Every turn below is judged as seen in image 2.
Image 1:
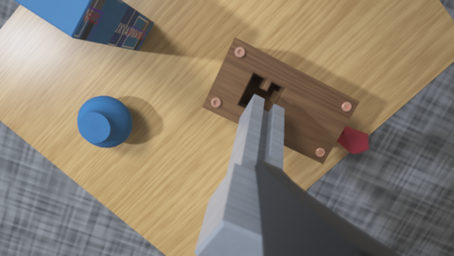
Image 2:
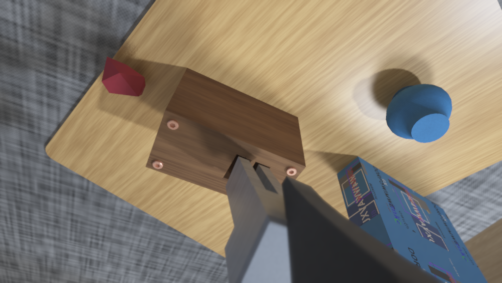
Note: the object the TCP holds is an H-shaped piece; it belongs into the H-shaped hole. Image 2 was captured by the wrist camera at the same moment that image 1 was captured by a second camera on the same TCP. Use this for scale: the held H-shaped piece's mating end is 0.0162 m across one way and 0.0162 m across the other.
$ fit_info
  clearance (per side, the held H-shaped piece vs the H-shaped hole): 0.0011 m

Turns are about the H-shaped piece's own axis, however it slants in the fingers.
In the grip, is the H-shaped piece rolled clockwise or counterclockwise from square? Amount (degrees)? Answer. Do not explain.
0.4° counterclockwise
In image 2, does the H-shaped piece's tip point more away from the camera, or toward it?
away
